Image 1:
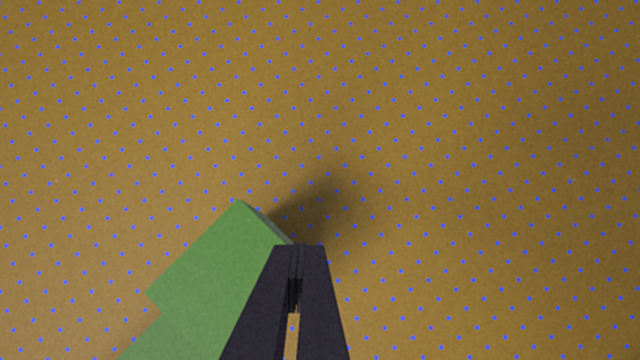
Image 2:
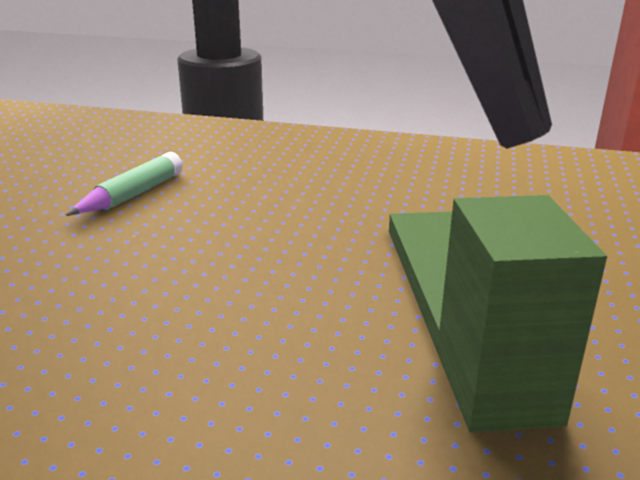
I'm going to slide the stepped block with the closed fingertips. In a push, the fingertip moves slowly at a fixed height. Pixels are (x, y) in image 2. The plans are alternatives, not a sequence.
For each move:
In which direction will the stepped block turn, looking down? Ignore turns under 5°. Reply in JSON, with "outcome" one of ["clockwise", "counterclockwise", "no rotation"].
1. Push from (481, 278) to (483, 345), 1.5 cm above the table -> {"outcome": "no rotation"}
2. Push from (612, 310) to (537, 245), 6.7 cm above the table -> {"outcome": "no rotation"}
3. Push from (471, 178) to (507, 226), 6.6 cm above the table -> {"outcome": "no rotation"}
